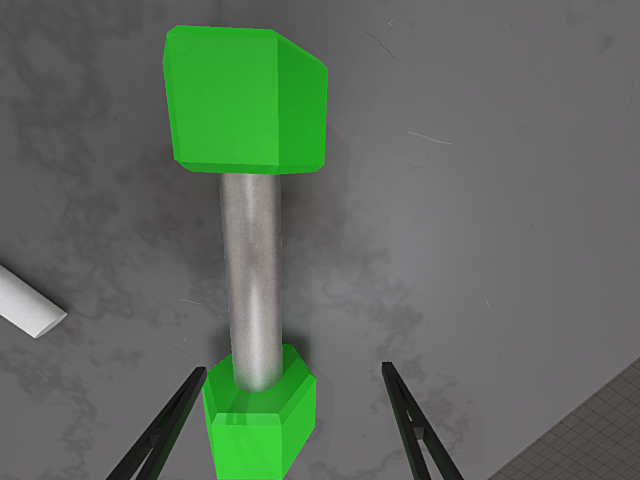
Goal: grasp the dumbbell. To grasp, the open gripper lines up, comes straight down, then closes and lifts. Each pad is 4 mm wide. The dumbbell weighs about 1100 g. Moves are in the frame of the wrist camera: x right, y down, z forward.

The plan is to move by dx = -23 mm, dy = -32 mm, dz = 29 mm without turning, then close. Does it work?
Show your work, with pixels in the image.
Open fingertips: (184, 275) and (320, 272)
Their height above the table: 16 mm
Way in: clear.
The fingers overlap it by 22 mm from their tips.
Width at the pads: 23 mm
Once gripped, the pads press on it head-on.
Weight: about 1100 g
Center of mass: (254, 283), 1 mm horizontally from the middle of where it's gripped
The pads can hold that.
Answer: Yes.
